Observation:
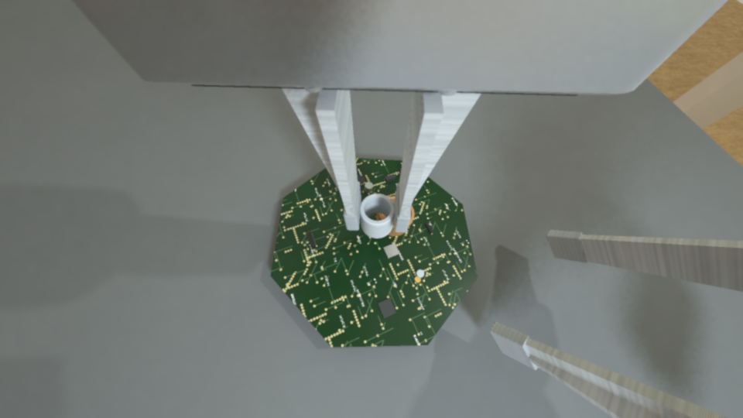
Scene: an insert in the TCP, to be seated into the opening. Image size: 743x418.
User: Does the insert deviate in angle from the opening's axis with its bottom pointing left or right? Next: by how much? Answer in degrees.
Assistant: right, 6 deg

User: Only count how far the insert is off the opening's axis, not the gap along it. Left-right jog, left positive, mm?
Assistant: -10.2 mm

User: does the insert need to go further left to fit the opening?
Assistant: no

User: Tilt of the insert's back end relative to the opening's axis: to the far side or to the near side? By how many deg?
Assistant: near side, 3 deg

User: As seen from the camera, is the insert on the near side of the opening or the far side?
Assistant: near
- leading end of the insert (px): [376, 223]
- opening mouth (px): [396, 211]
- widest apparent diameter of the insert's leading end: 32 px
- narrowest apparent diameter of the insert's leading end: 29 px
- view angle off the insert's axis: 24 deg
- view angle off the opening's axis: 29 deg
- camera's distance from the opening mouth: 18.9 cm
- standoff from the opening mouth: 7.3 mm
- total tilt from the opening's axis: 7 deg
